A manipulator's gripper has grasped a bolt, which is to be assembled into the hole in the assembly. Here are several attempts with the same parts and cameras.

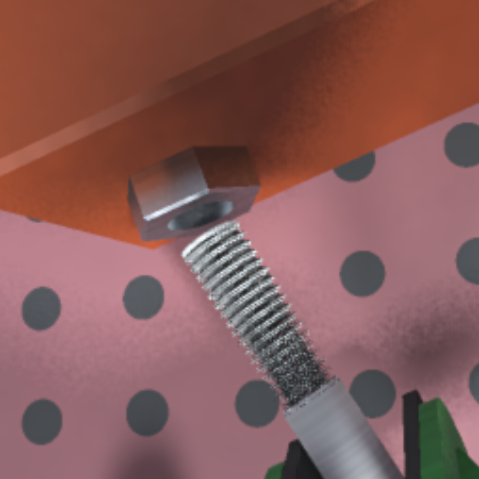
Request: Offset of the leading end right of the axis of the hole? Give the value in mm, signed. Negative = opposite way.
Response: 0.0

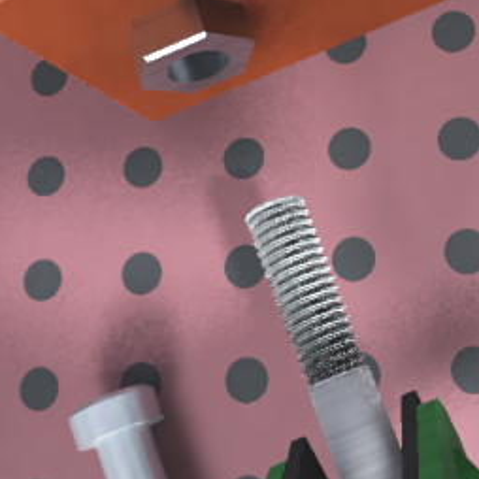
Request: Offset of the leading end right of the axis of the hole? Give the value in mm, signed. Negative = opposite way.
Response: 3.5
